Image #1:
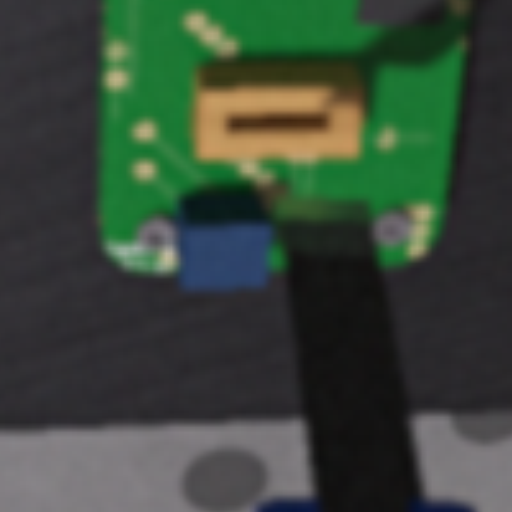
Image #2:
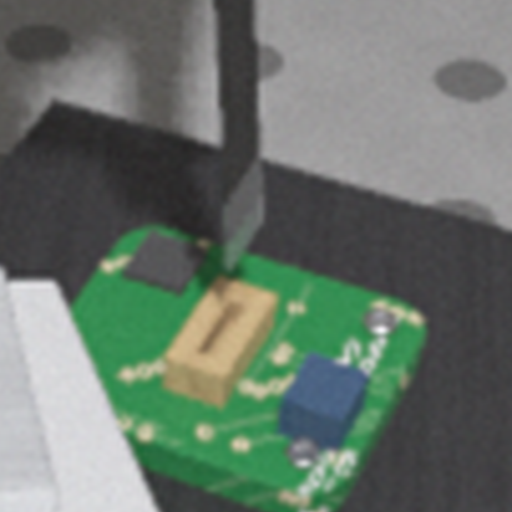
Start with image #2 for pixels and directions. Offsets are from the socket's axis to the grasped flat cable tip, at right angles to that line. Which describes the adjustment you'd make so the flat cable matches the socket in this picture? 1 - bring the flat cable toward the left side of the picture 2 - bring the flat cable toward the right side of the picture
1
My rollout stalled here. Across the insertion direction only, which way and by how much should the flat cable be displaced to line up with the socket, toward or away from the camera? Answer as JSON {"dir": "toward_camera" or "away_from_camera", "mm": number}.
{"dir": "toward_camera", "mm": 2}
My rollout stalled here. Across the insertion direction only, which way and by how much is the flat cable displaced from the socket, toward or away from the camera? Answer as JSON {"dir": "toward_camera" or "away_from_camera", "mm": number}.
{"dir": "away_from_camera", "mm": 2}
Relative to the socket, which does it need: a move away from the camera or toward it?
toward
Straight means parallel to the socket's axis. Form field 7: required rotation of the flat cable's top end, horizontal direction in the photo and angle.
Right, 5°
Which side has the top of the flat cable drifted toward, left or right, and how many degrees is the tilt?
Left, 5°
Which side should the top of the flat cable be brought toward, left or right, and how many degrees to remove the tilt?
Right, 5°
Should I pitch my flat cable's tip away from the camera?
No.
